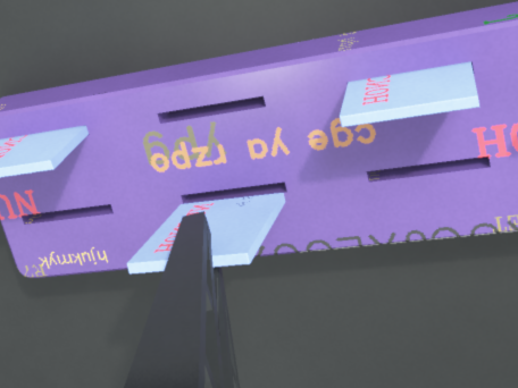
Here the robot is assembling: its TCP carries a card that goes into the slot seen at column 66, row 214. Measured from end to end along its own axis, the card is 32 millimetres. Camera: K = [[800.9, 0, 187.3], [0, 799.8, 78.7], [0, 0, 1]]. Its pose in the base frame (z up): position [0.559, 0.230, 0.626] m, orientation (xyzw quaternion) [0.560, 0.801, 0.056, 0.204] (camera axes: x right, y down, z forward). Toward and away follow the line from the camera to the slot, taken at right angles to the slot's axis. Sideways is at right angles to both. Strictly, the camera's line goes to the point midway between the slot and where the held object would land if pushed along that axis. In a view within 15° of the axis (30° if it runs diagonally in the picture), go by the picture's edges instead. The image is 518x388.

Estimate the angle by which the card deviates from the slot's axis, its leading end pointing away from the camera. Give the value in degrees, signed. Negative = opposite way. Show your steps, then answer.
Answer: Leading end at (232, 202)
10 mm back along its center line: (219, 219)
If it were straight, that would be at (222, 224)
The difference has a component of 2.6 px closer to the camera
At about 4.11 px/mm, that's 2.6 / 4.11 = 0.6 mm
Its tail end leans asin(0.6 / 10) = 3° that way, so its leading end points farther from the camera
Final answer: 3
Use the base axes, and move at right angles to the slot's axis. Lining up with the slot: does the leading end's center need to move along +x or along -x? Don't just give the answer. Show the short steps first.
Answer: Move right ≈ -30.1 mm, along [0.22, 0.97, 0.00]
Move farther from the camera ≈ 29.4 mm, along [0.97, -0.22, 0.00]
x: -30.1 × 0.22 + 29.4 × 0.97 = 21.9 mm
Final answer: +x
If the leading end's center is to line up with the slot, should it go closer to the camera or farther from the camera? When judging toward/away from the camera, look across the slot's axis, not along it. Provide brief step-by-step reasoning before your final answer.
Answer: Leading end at (232, 202), slot at (66, 214)
Gap along the axis ≈ 2.1 mm
Pushed straight in, it lands at (234, 198)
Its miss has a component of 107.1 px closer to the camera
Scale that way ≈ 3.65 px/mm
Offset = 107.1 / 3.65 = 29.3 mm
Final answer: farther
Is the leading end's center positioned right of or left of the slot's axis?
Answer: right
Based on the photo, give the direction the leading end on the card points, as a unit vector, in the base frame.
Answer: [0.09, 0.09, -0.99]
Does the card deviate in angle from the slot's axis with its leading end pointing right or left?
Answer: right
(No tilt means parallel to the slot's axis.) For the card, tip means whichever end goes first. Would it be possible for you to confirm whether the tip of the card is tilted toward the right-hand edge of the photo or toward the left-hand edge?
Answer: It is tilted toward the right-hand edge.
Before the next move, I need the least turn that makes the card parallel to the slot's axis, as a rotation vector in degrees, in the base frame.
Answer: [-5, 5, 0]
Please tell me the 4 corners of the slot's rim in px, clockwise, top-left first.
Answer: (21, 215), (110, 204), (113, 213), (24, 224)
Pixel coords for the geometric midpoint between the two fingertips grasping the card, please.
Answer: (202, 243)
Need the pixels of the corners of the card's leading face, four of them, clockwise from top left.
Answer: (181, 203), (283, 192), (285, 201), (183, 212)
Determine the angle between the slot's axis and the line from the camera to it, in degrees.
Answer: 37
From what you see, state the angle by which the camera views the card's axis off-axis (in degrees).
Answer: 26
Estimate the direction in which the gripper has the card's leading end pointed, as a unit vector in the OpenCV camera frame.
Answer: [0.31, -0.21, 0.93]
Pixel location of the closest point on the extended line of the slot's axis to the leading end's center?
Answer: (63, 218)
